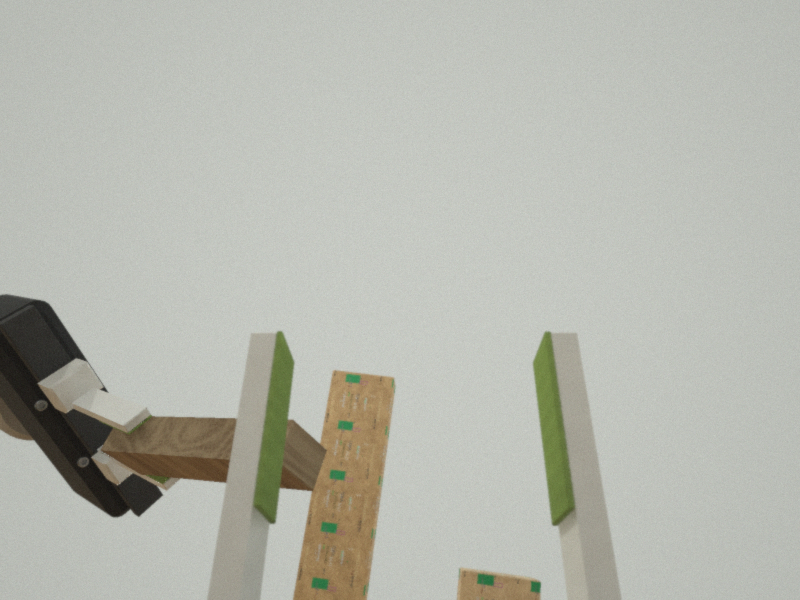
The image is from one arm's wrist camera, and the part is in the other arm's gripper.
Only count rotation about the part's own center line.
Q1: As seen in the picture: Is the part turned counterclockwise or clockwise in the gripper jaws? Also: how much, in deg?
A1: counterclockwise, 19 degrees

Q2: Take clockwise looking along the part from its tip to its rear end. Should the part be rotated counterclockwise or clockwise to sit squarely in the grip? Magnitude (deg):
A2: clockwise, 19 degrees

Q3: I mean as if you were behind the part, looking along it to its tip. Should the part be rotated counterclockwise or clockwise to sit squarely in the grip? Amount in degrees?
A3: counterclockwise, 19 degrees

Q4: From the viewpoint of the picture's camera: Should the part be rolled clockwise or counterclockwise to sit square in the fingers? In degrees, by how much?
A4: clockwise, 19 degrees
